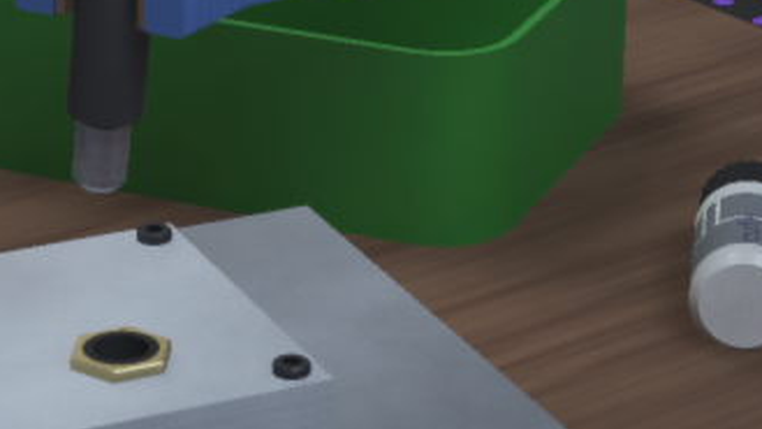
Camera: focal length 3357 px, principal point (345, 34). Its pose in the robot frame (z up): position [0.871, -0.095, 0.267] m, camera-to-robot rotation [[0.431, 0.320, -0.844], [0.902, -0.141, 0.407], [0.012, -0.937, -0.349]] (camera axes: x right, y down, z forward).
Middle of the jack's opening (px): (120, 347)
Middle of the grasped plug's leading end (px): (98, 184)
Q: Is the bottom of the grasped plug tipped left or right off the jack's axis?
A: Left
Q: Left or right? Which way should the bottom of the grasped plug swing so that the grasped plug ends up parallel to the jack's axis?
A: Right
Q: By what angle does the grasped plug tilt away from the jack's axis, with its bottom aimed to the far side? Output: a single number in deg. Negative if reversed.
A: +3
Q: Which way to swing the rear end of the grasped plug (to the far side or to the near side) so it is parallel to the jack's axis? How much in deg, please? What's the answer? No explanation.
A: 3° to the far side
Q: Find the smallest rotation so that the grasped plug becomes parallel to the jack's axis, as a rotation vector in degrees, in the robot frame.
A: [4, -5, 0]
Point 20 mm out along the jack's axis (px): (119, 243)
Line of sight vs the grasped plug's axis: 64°
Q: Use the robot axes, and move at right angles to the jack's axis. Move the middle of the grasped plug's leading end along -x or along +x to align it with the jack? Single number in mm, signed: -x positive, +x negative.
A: -3.2
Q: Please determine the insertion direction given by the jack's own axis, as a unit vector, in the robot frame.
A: [0.00, 0.00, -1.00]
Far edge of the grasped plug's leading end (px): (98, 175)
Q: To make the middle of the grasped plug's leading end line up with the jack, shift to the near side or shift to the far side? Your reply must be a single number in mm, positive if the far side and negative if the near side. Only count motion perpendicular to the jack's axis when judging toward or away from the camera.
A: -2.1
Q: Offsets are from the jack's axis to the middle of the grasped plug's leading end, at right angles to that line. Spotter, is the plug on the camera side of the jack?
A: No
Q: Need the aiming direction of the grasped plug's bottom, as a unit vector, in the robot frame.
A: [-0.08, -0.06, -0.99]
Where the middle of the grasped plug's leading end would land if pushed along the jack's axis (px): (101, 343)
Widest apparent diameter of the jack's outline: 57 px
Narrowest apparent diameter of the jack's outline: 25 px
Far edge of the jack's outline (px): (120, 335)
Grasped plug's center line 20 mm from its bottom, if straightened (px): (97, 75)
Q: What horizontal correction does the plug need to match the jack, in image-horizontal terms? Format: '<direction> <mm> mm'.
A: right 3.4 mm
